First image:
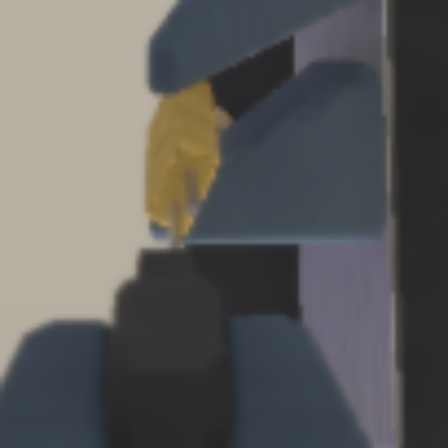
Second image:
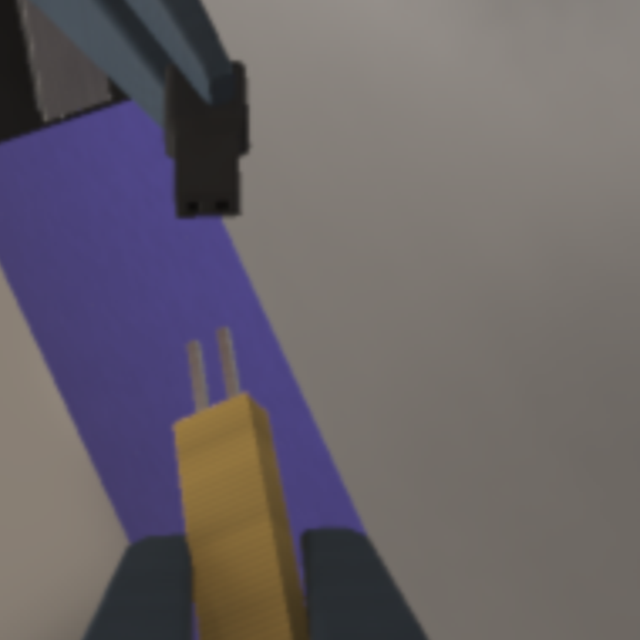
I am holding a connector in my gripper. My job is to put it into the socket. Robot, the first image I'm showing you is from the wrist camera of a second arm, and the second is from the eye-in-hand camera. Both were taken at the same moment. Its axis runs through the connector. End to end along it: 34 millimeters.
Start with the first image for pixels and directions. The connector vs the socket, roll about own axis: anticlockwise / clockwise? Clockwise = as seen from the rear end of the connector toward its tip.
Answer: anticlockwise
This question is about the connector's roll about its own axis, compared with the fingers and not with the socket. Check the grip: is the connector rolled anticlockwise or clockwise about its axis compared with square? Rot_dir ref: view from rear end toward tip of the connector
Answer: anticlockwise
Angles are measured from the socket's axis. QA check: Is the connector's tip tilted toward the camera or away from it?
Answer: The tip is tilted 7° away from the camera.
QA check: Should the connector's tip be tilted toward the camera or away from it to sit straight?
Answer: The tip should be tilted 7° toward the camera.
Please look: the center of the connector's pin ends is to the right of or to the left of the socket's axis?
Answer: right
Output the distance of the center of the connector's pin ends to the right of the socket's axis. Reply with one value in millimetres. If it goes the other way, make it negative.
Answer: 1.7
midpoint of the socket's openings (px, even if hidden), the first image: (166, 299)
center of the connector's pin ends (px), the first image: (184, 227)
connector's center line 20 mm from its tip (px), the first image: (180, 148)
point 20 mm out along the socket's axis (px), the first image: (165, 224)
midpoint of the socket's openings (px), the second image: (207, 207)
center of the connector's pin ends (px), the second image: (208, 337)
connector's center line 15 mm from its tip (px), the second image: (229, 474)
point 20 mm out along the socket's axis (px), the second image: (210, 353)
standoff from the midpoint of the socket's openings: 19.2 mm
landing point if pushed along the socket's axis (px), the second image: (206, 197)
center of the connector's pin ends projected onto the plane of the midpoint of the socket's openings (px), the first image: (188, 301)
